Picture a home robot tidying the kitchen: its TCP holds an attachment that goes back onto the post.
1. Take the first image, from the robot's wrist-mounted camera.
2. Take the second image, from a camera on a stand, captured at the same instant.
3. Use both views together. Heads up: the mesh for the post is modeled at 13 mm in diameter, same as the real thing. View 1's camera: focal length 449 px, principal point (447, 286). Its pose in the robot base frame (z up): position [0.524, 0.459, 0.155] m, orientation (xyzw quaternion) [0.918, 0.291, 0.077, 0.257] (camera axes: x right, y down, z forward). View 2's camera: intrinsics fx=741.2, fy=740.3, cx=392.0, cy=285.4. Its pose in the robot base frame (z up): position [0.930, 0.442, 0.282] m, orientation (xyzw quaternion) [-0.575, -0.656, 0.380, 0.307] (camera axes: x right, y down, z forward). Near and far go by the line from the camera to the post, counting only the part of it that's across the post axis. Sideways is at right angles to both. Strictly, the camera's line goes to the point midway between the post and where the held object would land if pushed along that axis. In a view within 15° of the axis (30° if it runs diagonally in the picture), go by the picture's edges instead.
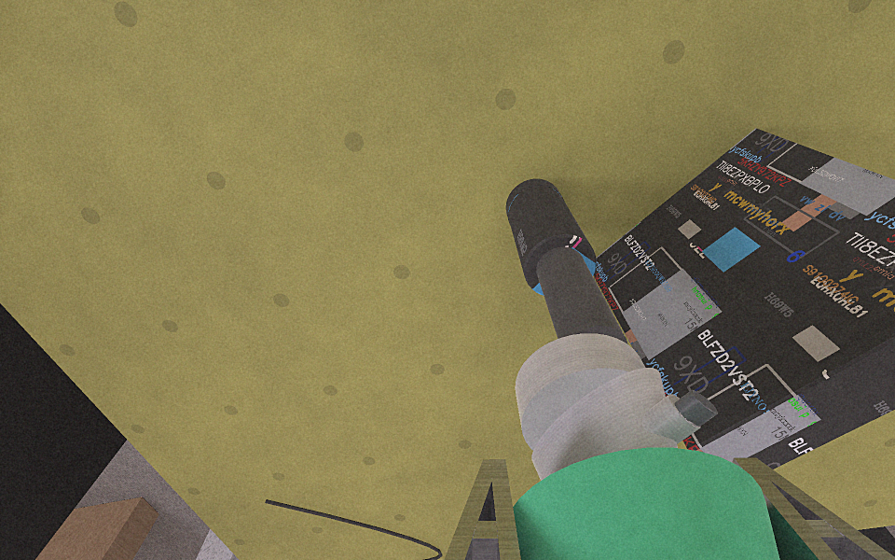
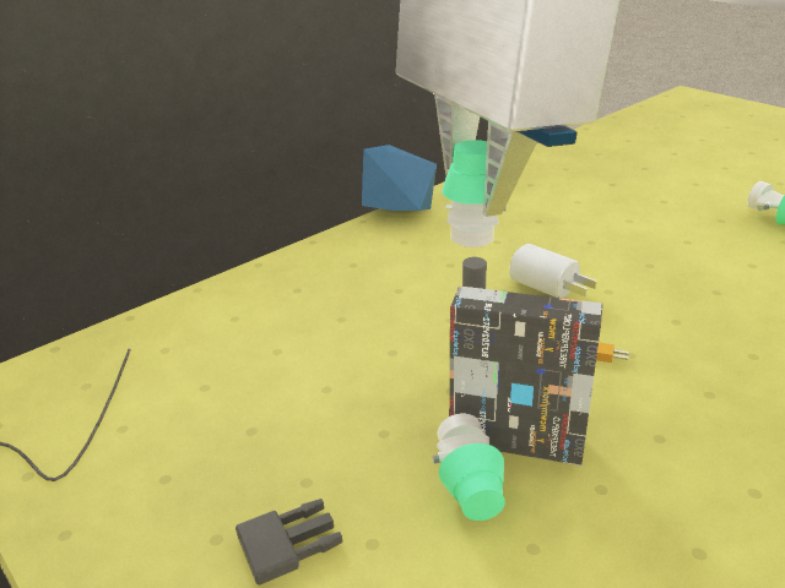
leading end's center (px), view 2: (472, 237)
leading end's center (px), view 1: (578, 383)
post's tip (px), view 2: (474, 262)
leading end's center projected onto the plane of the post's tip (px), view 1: (564, 342)
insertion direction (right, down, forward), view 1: [0.01, -0.52, 0.86]
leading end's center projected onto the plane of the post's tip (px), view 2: (471, 256)
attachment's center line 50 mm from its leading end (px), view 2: (474, 149)
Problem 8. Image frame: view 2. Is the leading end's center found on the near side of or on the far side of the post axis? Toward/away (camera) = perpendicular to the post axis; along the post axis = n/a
far side
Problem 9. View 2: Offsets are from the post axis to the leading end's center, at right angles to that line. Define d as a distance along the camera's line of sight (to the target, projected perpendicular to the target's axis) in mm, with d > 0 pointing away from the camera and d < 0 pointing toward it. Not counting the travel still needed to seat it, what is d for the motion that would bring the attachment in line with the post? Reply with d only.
-6.9
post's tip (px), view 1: (595, 351)
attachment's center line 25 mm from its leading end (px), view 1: (623, 515)
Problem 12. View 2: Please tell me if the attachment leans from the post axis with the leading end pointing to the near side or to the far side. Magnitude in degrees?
0 deg
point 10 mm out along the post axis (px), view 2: (475, 246)
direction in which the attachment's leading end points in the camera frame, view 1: [0.01, -0.52, 0.86]
